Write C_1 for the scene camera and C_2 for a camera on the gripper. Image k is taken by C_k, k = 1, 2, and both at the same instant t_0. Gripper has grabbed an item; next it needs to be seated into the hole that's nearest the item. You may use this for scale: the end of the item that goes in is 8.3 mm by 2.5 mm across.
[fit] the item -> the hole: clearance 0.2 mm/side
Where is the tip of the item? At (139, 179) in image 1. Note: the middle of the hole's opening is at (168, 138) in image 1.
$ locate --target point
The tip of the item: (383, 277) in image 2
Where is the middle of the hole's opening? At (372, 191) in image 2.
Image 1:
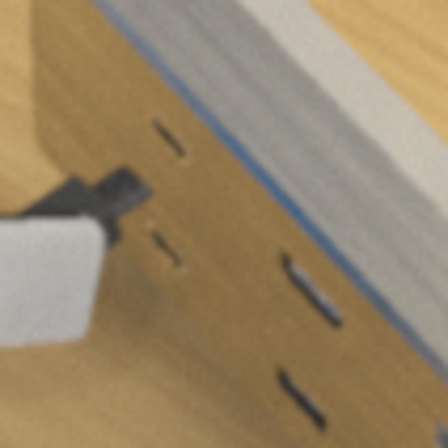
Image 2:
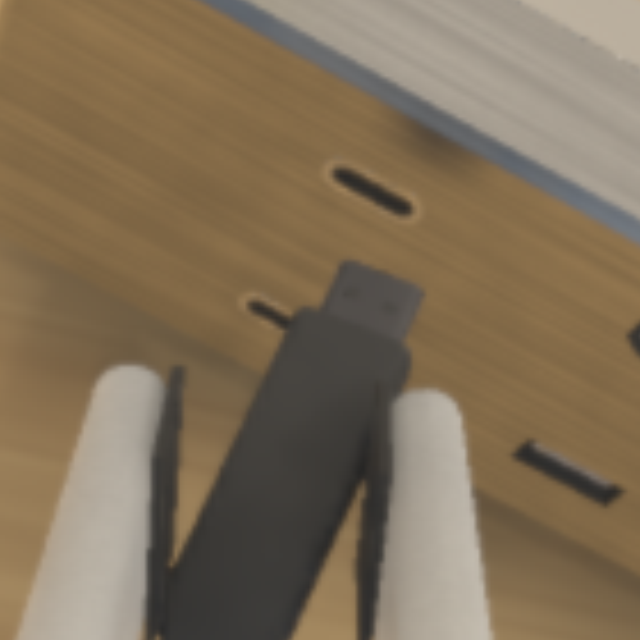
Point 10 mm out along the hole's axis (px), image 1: (113, 167)
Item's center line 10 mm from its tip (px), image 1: (83, 216)
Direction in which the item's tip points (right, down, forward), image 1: [0.80, -0.56, 0.21]
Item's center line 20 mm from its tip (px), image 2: (297, 463)
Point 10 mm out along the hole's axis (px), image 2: (337, 270)
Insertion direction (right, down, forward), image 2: [0.36, -0.80, 0.47]
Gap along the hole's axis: 8 mm
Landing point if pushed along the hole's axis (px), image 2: (412, 211)
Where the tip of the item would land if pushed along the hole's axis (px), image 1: (185, 155)
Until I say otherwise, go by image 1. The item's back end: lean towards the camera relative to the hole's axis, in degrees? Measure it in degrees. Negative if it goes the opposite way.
-8.4
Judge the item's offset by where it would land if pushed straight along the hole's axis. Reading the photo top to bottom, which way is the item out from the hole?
Toward the bottom
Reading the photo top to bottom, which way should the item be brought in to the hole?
Toward the top
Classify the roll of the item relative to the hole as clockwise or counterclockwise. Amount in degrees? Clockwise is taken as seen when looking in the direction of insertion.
15.5° counterclockwise
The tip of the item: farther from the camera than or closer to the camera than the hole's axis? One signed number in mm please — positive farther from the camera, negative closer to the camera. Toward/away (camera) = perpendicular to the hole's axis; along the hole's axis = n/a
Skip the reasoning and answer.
-2
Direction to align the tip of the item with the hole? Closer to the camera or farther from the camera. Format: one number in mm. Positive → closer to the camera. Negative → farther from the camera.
-2
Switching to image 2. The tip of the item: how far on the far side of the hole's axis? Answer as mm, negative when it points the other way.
0
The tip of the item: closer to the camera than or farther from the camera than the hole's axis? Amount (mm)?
0 mm
